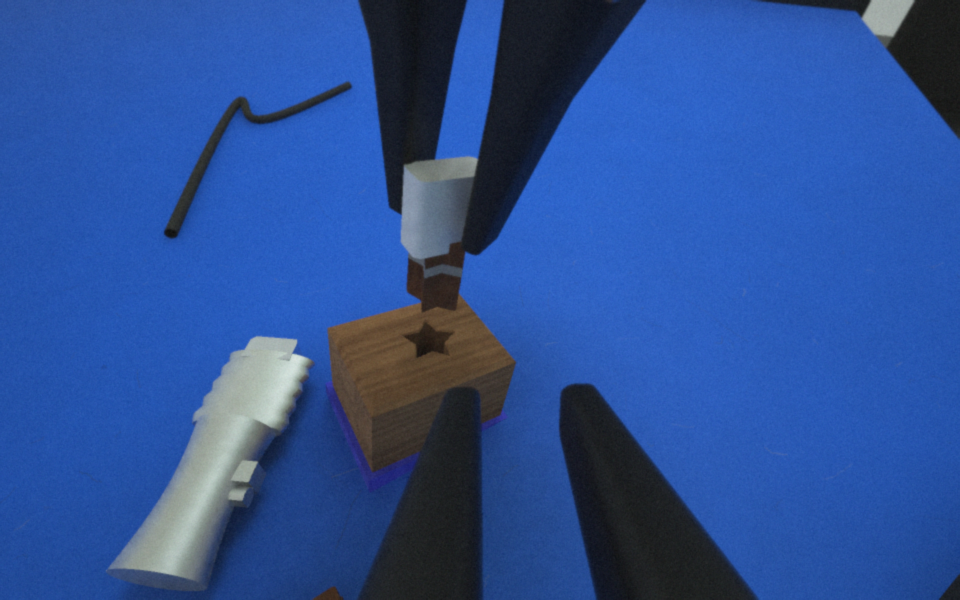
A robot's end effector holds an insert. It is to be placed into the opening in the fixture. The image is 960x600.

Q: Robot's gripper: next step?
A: It's lined up and straight, so slide it straight in.
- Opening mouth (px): x=429, y=339
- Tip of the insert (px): x=434, y=297
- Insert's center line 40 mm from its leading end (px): x=448, y=172
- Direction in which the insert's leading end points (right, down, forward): [-0.15, 0.76, 0.63]
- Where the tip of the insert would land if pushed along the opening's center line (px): x=430, y=339
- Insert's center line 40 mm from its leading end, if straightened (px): x=448, y=172
